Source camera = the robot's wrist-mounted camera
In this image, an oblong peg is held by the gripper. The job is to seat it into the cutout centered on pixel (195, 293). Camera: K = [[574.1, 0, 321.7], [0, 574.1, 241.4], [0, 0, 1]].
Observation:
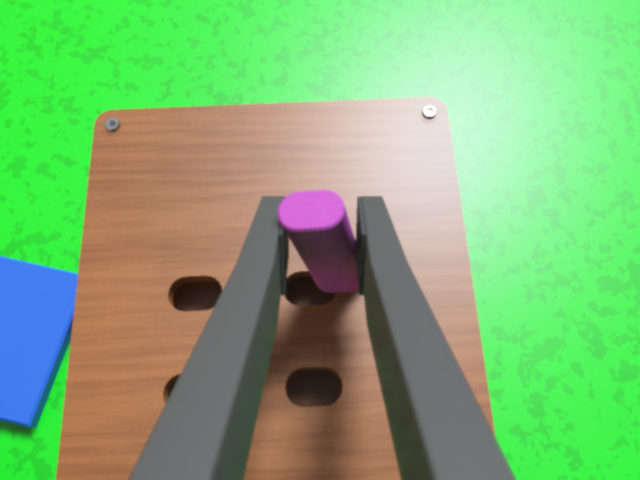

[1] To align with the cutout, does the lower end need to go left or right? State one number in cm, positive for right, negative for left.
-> -3.59
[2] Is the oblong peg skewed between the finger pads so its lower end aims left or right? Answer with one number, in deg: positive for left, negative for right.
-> -10
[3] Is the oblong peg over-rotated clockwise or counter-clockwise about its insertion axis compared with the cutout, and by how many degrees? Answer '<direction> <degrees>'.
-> clockwise 3
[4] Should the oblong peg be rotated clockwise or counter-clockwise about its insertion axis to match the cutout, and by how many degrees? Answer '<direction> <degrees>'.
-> counter-clockwise 3
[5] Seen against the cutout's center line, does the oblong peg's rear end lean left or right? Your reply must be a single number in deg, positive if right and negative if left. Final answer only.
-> -9
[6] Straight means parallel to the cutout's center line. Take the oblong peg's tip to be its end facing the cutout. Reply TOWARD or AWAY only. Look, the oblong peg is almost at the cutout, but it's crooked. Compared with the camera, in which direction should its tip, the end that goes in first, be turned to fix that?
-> AWAY
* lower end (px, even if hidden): [340, 276]
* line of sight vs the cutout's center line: 20°
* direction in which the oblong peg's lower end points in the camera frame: [0.17, 0.36, 0.92]
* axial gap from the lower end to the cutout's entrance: 0.20 cm
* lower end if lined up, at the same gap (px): [193, 291]
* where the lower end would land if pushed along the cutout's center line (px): [339, 279]
